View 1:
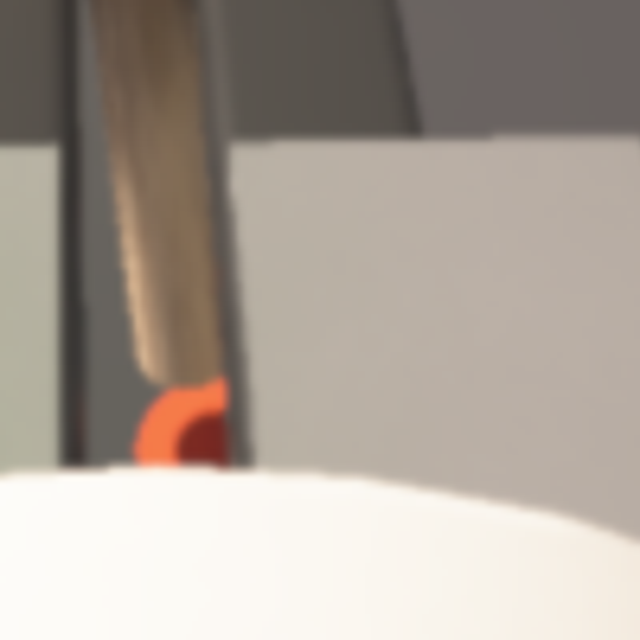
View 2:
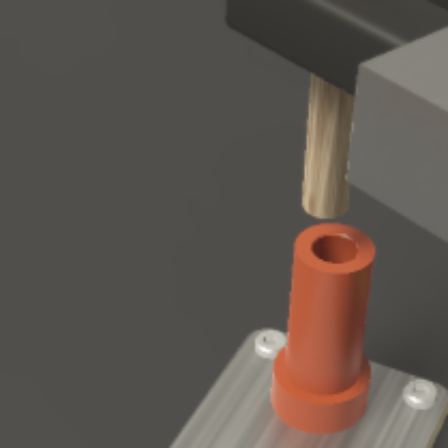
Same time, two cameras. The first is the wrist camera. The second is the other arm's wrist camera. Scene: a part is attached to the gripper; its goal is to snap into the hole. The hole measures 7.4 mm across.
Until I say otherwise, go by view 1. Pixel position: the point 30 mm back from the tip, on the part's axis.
[146, 37]
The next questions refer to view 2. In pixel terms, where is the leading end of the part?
[325, 204]
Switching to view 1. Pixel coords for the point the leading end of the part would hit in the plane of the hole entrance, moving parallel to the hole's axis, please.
[194, 440]
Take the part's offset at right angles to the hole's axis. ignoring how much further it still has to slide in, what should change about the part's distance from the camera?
make it closer
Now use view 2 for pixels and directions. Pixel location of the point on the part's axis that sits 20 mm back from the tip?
[334, 97]
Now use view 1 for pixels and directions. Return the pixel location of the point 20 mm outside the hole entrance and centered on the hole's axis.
[212, 249]
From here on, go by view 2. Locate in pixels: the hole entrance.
[335, 248]
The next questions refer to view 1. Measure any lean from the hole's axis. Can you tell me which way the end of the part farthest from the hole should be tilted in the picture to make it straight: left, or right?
Right
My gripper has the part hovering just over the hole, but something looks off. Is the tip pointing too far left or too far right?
Too far right.
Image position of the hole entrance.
[226, 450]
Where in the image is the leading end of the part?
[187, 350]
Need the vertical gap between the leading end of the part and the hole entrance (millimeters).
9.2 mm
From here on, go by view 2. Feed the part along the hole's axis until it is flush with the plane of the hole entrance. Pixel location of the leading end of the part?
[320, 250]
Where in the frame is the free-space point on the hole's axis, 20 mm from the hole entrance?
[345, 143]
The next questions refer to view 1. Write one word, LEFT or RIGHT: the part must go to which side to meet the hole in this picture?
RIGHT
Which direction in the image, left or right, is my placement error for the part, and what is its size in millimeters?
Left, 2.3 mm
